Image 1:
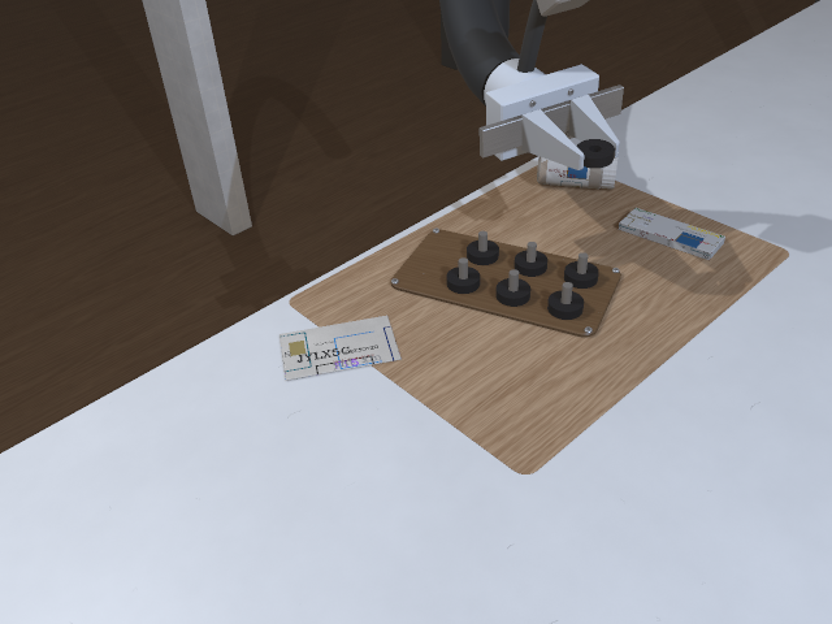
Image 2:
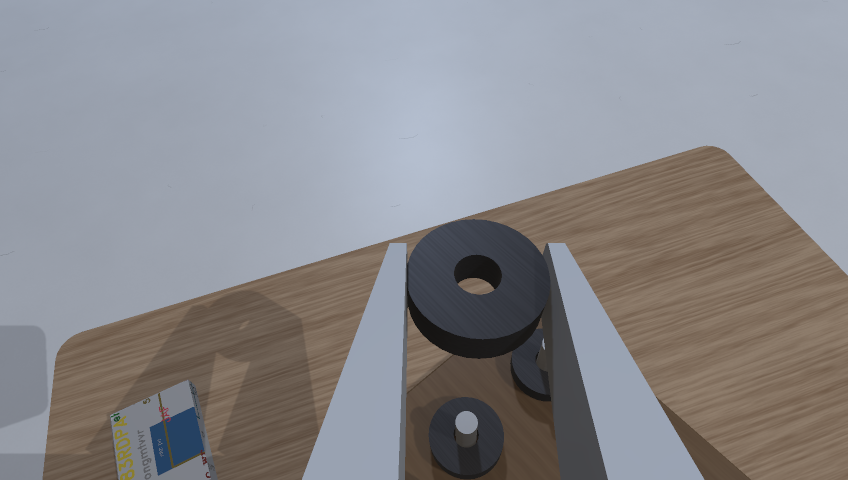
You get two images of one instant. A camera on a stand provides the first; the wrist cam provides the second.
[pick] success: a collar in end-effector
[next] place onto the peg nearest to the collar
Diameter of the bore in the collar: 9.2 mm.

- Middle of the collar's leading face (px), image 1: x=594, y=158
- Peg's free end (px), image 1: x=583, y=255
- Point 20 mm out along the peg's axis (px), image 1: x=585, y=234
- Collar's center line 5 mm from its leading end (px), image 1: x=594, y=152
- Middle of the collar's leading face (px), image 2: x=474, y=296
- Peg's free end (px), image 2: x=466, y=422
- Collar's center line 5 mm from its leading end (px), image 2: x=476, y=283
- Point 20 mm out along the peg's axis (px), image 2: x=467, y=403
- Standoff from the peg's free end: 86.2 mm
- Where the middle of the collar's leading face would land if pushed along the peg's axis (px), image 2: x=468, y=419
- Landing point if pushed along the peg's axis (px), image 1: x=583, y=256
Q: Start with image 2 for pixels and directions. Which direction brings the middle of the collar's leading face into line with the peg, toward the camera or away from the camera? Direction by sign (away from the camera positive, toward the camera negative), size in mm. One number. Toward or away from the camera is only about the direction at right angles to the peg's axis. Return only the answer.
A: -0.9
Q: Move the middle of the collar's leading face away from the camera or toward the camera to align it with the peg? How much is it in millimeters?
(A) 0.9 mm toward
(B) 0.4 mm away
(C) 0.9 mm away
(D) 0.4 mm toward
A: A
